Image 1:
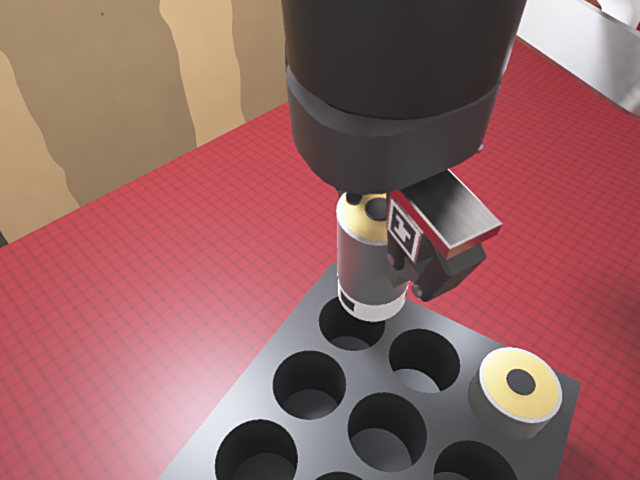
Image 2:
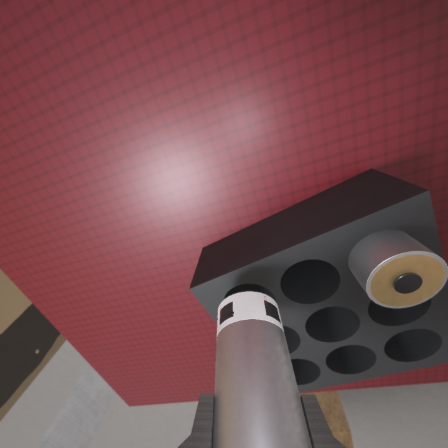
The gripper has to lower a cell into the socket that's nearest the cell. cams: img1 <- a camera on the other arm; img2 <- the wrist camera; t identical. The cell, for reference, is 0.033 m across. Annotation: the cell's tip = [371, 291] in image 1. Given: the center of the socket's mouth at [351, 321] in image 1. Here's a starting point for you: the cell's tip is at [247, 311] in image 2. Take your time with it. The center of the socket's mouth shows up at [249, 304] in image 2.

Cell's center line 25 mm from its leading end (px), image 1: [374, 262]
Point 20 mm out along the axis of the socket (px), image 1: [354, 297]
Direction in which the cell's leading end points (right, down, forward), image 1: [0.04, 0.60, 0.80]
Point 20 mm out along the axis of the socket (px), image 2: [250, 332]
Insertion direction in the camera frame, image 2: [0.09, -0.44, 0.89]
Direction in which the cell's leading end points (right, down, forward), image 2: [0.01, -0.52, 0.85]
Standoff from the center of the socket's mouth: 16.0 mm
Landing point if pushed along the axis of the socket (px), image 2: [247, 290]
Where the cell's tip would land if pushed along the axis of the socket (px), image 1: [369, 309]
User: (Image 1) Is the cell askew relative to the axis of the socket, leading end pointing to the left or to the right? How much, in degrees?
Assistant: 2 deg right
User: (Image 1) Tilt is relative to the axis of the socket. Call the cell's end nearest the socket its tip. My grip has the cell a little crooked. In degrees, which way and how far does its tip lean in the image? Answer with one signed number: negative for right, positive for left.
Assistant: -2°
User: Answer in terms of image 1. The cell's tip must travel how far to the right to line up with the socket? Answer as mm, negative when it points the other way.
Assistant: -7.8
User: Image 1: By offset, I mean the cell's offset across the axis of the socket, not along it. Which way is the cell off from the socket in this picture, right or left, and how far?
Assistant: Right, 7.8 mm
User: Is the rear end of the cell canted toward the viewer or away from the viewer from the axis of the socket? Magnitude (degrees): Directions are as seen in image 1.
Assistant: 7 deg toward
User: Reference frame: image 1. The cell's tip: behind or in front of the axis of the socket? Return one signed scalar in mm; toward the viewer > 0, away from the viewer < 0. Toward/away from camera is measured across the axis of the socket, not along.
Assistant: -8.2
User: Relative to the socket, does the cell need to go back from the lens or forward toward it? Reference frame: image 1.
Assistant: Forward toward the lens, 8.2 mm.
